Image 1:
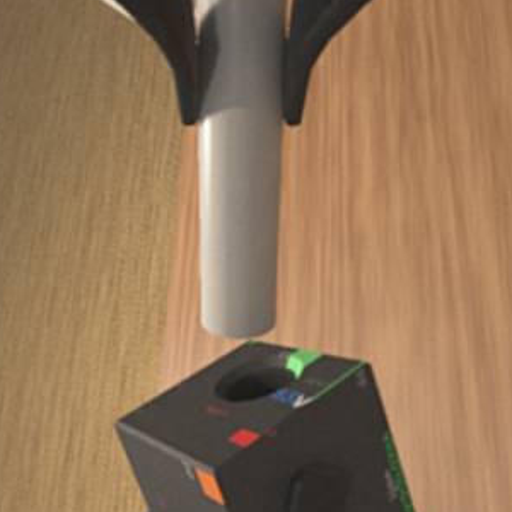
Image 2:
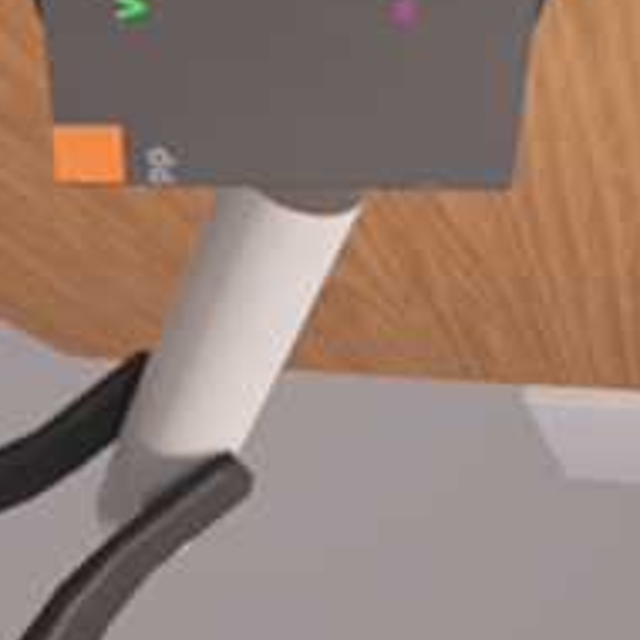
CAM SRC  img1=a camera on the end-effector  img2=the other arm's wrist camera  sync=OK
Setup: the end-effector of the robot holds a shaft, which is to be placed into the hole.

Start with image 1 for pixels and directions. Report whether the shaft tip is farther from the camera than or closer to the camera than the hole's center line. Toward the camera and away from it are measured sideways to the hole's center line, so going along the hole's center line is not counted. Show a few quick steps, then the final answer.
Image 1: tip at (238, 320), hole at (257, 377)
Image 2: tip at (300, 168), hole at (283, 68)
Let g be the gap along the axis, d the offset away from image 1's camera, and s the offset to the right in image 1
s ≈ 0.1 mm
In image 1 it looks 11.7 mm out along the axis: 0.91 g + 0.41 d = 11.7
In image 2 it looks 1.9 mm across the axis (right is positive): 0.85 d - 0.52 s = 1.9
Solving: g = 11.8 mm, d = 2.3 mm
Answer: Farther
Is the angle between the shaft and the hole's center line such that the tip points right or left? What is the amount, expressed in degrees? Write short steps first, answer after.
Tip at (238, 320)
50 mm back along its center line: (241, 57)
If it were straight, that would be at (152, 72)
The difference has a component of 85.5 px right
At about 5.73 px/mm, that's 85.5 / 5.73 = 14.9 mm
Its rear end leans asin(14.9 / 50) = 17° that way, so its tip points left
Answer: 17° left
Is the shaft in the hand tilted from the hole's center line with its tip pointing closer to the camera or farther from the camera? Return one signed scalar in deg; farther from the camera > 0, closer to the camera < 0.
+11
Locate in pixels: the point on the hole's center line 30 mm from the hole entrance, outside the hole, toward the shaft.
(209, 238)
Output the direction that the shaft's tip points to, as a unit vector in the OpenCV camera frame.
[0.00, 0.92, 0.40]
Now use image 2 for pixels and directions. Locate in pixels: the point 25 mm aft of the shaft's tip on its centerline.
(229, 326)
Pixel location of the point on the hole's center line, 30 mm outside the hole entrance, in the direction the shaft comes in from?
(279, 316)
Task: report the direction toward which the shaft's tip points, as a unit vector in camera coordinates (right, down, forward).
[0.31, -0.68, -0.66]
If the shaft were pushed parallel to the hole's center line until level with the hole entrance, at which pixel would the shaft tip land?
(302, 63)
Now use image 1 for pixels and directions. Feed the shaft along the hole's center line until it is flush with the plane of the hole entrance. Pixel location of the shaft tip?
(256, 373)
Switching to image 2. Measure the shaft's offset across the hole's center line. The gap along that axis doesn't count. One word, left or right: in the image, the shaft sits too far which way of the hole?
right
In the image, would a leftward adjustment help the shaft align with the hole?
Yes
